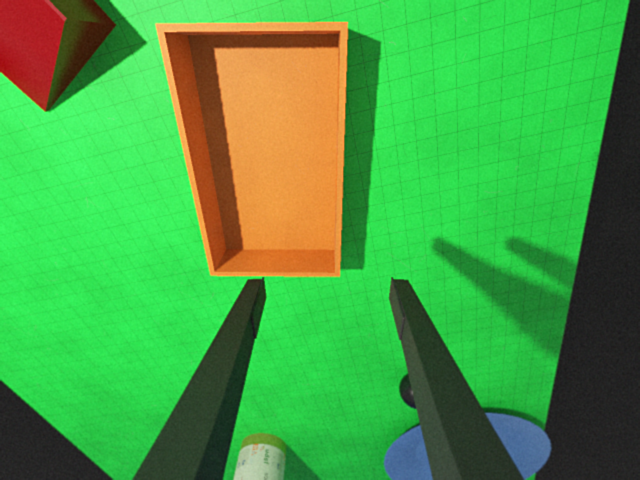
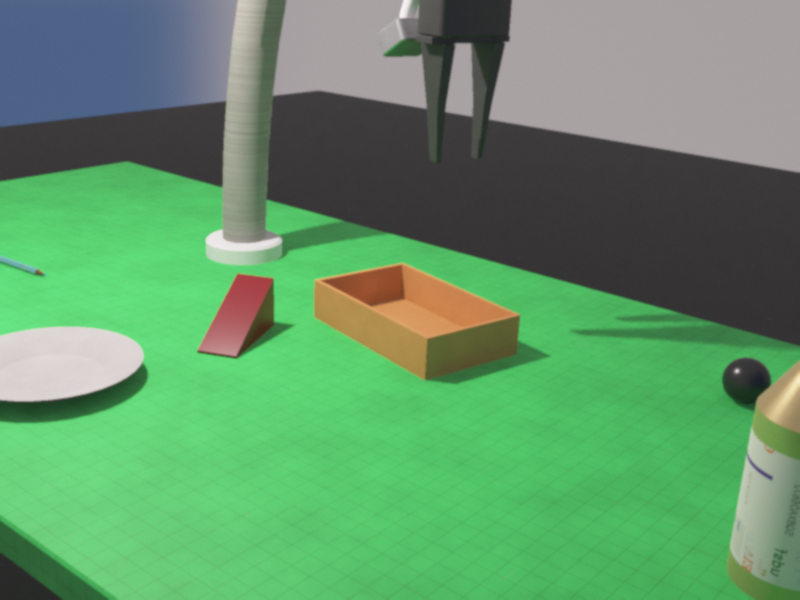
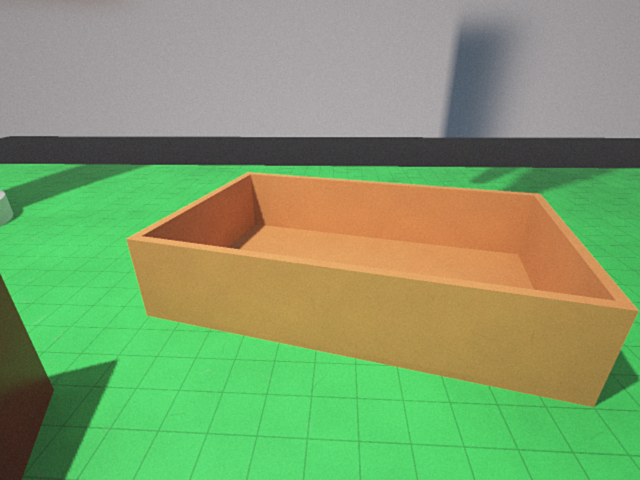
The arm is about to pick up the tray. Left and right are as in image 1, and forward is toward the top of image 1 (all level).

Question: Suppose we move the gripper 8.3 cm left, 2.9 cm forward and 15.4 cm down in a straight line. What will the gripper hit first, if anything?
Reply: The tray
